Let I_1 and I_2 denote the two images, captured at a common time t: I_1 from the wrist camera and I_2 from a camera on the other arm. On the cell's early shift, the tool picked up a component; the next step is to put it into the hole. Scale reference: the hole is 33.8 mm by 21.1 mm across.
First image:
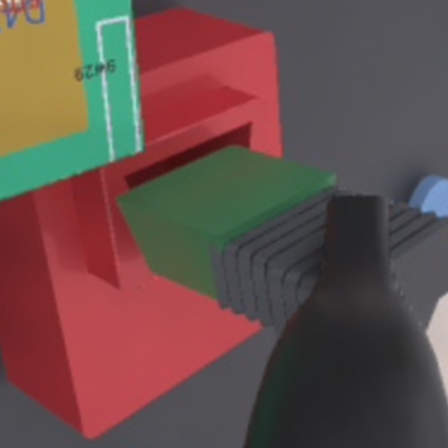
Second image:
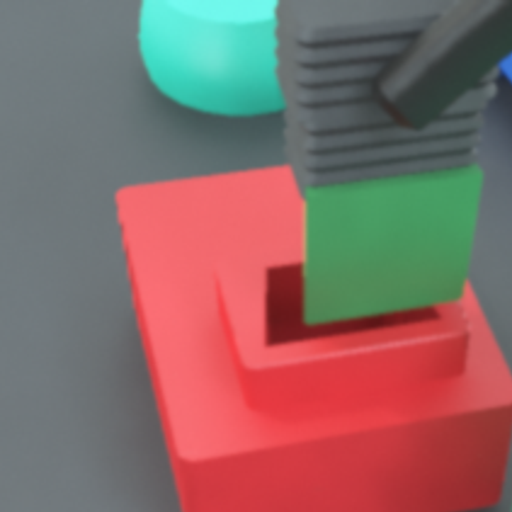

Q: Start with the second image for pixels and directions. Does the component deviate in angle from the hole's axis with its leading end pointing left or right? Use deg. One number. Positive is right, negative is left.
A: -1

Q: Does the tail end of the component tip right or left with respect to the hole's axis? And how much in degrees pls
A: right, 1 deg

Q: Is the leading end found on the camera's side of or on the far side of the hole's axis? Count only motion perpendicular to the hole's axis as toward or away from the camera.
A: far side

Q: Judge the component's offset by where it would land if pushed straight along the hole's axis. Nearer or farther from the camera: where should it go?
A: nearer

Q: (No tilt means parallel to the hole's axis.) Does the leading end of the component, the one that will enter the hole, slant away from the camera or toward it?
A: away

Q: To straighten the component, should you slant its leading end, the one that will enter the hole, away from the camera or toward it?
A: toward

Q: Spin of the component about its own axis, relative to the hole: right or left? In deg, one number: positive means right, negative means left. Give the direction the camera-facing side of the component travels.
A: 0
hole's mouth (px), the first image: (197, 192)
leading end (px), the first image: (181, 208)
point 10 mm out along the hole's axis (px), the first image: (230, 206)
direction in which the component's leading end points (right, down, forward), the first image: [-0.80, -0.23, 0.55]
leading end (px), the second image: (372, 278)
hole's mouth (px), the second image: (340, 294)
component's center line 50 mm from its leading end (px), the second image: (388, 40)
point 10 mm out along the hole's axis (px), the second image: (340, 252)
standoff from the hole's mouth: 2 mm
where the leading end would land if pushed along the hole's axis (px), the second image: (371, 287)
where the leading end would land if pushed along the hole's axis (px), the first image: (174, 205)
